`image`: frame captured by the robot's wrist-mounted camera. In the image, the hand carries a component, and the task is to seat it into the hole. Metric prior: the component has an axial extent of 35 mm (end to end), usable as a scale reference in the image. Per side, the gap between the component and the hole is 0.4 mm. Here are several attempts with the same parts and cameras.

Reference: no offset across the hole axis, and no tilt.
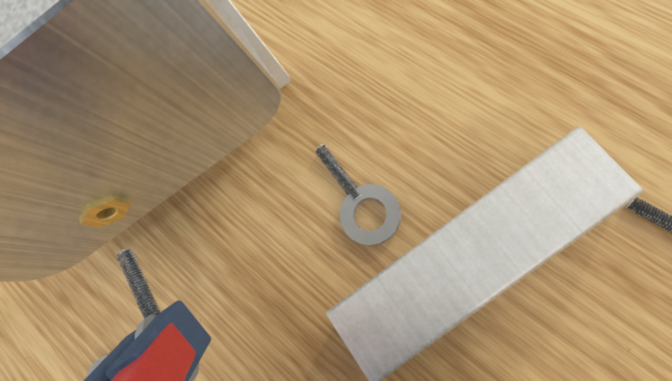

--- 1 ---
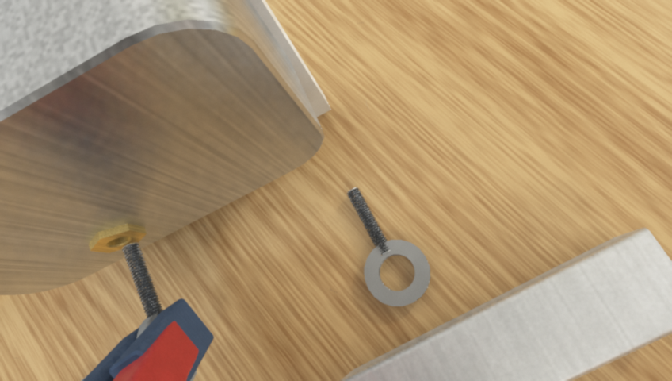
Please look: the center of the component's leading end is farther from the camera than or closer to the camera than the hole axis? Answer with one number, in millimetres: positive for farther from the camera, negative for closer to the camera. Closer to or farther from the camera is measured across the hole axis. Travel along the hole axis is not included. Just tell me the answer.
+2.7
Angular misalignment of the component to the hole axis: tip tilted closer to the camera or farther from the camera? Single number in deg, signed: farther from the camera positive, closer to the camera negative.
-3
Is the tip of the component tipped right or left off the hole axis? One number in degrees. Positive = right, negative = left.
-3

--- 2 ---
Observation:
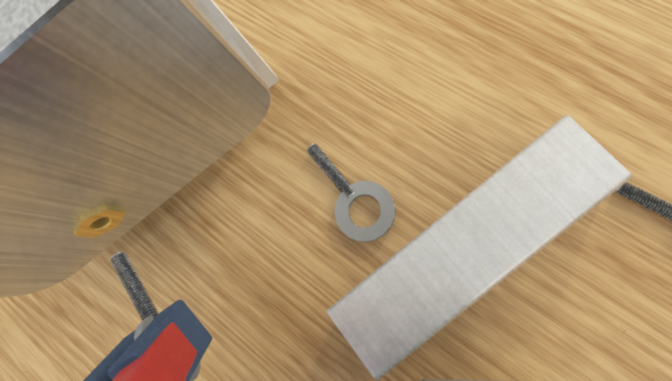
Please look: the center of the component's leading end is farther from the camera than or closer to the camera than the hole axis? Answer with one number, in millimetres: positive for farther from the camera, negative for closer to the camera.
-0.3
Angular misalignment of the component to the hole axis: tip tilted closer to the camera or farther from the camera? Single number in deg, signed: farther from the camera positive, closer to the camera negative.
0
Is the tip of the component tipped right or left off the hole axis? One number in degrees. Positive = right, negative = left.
0
